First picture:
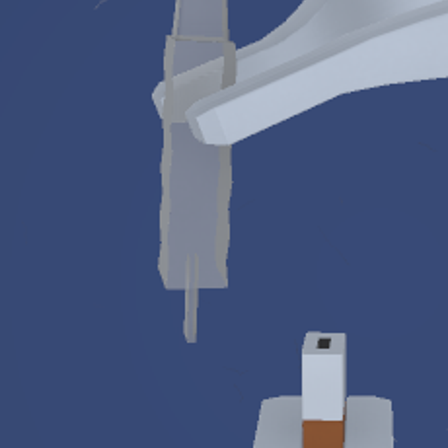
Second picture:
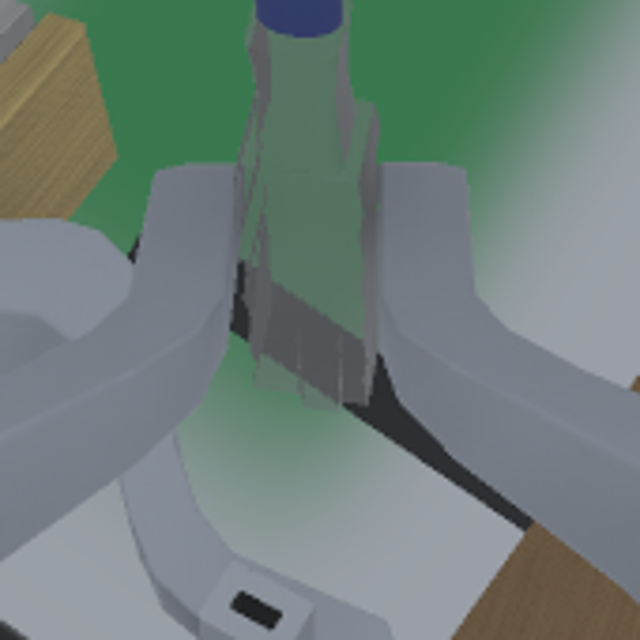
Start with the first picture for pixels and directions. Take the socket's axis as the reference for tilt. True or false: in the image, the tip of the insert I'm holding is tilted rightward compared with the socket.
False

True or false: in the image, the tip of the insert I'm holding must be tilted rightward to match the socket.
True

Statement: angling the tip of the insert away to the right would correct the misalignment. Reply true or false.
true

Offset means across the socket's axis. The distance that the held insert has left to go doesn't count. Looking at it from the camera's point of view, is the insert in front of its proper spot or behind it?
front

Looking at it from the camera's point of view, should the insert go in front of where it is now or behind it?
behind

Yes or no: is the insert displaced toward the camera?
Yes

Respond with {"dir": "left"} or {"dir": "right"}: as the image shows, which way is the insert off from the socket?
{"dir": "left"}

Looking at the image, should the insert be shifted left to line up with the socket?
No

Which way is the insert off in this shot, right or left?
It's off to the left.

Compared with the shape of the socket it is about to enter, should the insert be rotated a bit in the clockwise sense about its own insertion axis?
Yes

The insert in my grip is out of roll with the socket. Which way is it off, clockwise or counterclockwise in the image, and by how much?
Counterclockwise, by 19.3°.

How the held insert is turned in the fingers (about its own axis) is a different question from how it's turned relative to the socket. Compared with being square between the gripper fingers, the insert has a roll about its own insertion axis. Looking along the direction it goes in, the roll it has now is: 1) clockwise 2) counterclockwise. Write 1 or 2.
1

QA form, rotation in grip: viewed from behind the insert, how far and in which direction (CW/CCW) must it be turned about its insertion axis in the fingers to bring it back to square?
9.5° CCW
